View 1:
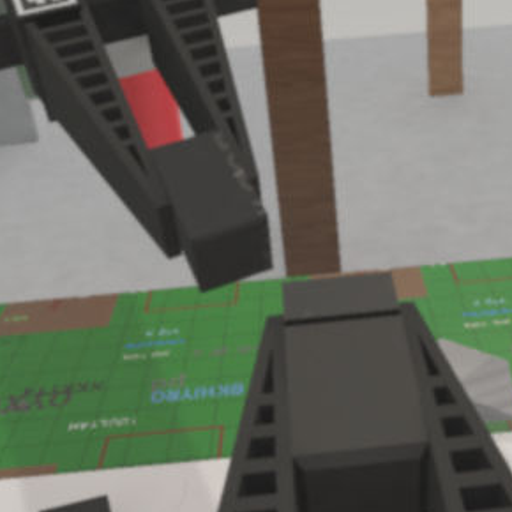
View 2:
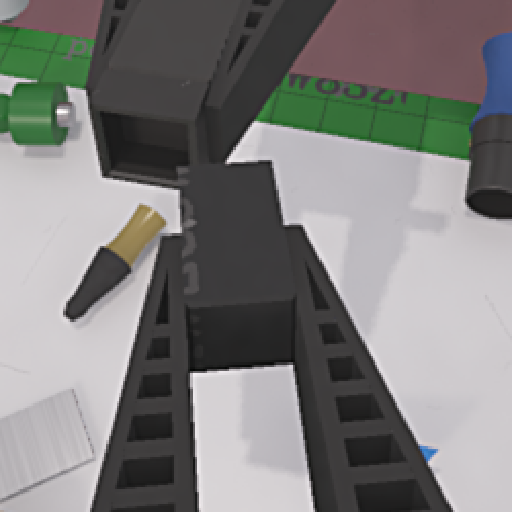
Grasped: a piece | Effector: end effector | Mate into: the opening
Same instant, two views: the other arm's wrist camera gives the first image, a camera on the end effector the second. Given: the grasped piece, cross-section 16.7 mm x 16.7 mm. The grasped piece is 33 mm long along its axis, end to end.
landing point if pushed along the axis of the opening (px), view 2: (243, 142)
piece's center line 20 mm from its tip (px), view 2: (235, 276)
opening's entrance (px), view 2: (146, 150)
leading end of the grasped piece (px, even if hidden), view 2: (226, 195)
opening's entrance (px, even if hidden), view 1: (339, 316)
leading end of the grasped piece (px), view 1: (235, 257)
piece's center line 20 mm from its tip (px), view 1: (205, 197)
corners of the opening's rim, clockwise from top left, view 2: (98, 112), (185, 126), (191, 186), (109, 173)
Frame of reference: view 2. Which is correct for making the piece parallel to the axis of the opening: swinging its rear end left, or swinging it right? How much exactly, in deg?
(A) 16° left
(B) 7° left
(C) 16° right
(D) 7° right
A
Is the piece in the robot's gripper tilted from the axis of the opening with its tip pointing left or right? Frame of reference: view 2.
left
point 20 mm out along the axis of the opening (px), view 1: (330, 253)
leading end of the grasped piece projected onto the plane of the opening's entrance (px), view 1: (234, 301)
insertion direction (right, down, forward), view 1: [0.10, 0.58, -0.81]
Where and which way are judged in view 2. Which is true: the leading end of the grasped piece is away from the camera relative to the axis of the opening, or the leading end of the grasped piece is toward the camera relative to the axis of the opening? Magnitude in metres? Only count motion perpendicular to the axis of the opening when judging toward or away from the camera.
0.0127 m toward
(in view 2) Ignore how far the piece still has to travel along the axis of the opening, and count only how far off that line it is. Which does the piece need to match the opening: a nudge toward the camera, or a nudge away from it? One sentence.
It needs a nudge away from the camera.
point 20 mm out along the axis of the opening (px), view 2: (112, 227)
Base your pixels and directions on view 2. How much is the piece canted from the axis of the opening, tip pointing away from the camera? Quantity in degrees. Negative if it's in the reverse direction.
13
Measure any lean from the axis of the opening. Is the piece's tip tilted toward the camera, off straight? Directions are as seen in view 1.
No.
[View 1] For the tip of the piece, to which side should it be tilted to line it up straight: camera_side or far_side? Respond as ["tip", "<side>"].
["tip", "camera_side"]
